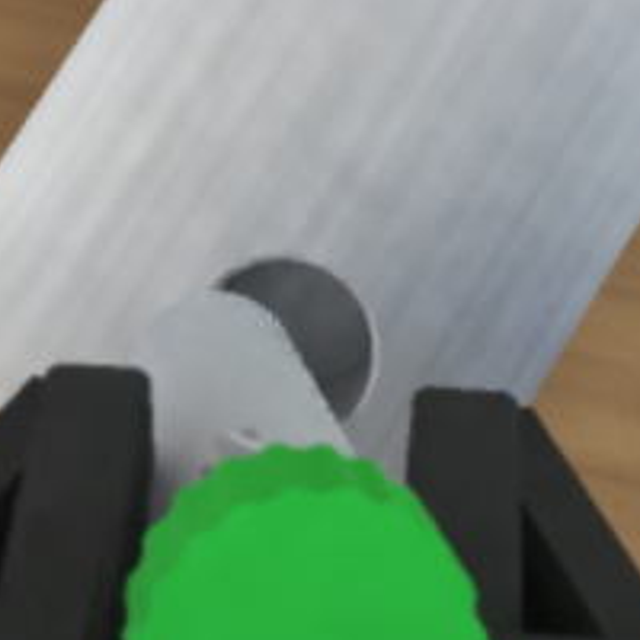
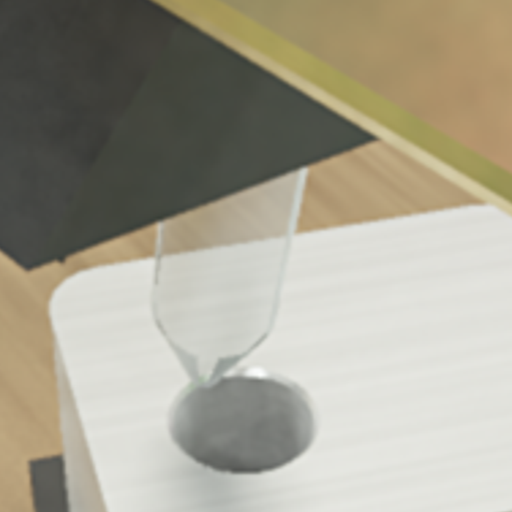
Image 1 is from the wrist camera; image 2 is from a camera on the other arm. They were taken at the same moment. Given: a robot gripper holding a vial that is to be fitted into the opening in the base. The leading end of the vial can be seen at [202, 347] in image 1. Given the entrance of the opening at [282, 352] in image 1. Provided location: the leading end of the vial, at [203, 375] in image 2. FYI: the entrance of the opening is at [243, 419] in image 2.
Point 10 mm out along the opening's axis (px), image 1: [271, 376]
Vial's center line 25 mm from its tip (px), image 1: [231, 433]
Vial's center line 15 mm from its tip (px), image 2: [219, 271]
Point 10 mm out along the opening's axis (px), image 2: [244, 339]
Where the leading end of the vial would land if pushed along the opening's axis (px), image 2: [203, 387]
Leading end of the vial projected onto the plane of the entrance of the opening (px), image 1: [204, 343]

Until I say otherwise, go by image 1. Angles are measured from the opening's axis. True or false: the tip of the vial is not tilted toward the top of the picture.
False

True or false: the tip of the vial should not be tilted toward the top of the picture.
True

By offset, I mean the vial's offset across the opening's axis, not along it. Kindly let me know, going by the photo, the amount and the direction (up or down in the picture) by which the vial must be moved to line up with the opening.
Down, 1 mm

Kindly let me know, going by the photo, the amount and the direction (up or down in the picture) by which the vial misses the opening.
Up, 1 mm

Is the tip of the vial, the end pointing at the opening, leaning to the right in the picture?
No

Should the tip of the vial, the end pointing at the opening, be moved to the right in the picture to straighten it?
Yes

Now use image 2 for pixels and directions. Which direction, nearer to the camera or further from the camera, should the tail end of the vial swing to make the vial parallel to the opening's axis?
Further
